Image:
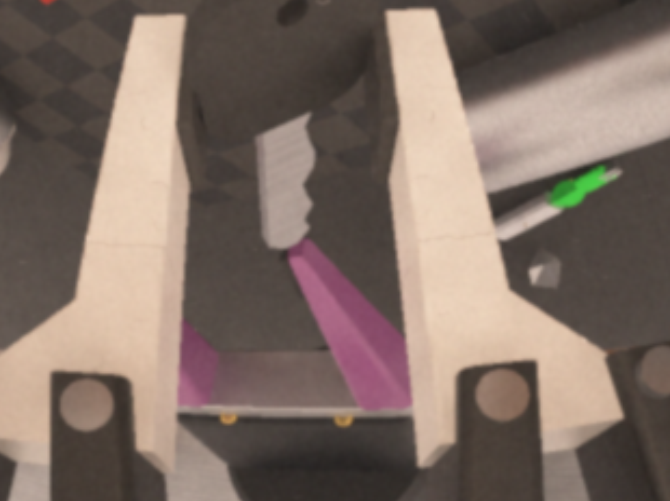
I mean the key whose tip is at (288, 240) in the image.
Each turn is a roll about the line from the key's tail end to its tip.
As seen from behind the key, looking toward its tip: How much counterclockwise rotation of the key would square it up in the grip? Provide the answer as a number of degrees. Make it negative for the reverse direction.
-28.4
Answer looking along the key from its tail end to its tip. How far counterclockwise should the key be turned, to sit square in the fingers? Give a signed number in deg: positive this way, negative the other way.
-28.4
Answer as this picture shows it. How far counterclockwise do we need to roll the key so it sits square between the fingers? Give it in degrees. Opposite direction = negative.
-28.4
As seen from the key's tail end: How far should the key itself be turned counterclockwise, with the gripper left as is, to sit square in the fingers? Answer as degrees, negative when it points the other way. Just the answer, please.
-28.4
